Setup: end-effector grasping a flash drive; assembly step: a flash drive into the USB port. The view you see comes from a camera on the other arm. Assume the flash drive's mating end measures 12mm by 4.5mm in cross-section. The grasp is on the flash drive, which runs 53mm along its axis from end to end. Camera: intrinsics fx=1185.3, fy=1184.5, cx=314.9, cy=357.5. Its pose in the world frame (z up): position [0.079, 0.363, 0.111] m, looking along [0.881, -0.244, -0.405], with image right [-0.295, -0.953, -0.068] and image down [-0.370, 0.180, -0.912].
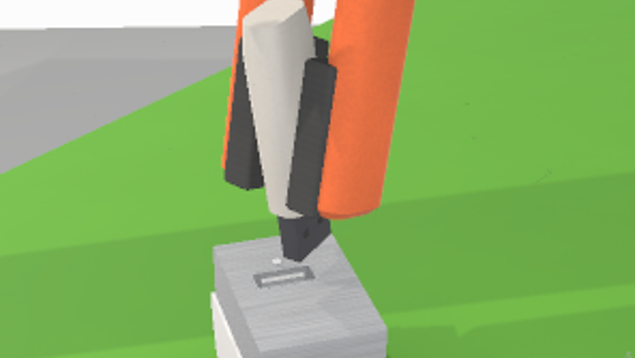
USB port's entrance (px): (283, 276)
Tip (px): (307, 245)
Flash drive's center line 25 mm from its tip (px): (292, 144)
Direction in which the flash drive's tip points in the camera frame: [0.12, 0.75, 0.65]
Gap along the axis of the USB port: 6.0 mm
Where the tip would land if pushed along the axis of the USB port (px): (307, 268)
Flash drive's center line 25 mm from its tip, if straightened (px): (309, 141)
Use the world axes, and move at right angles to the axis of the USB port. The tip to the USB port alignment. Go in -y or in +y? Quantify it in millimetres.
+y, 5.8 mm
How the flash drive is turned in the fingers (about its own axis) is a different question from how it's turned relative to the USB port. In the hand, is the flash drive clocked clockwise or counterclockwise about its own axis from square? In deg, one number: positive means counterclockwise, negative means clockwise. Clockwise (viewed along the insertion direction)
+9
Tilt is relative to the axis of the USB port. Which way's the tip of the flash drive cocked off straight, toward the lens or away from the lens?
Away
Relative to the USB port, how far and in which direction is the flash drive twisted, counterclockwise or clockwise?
It's twisted 38° counterclockwise.
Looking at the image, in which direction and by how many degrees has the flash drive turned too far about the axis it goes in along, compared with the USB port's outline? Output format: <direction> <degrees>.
counterclockwise 38
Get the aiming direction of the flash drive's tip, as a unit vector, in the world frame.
[0.27, -0.13, -0.95]
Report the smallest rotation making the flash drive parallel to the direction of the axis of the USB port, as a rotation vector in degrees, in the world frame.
[7, -1, 2]
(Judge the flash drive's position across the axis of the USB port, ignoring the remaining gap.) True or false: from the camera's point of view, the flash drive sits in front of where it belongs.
False
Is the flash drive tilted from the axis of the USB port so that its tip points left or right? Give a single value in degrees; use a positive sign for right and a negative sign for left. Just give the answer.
+8
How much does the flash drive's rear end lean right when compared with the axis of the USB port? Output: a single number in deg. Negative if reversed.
-8
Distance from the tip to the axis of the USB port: 5.9 mm
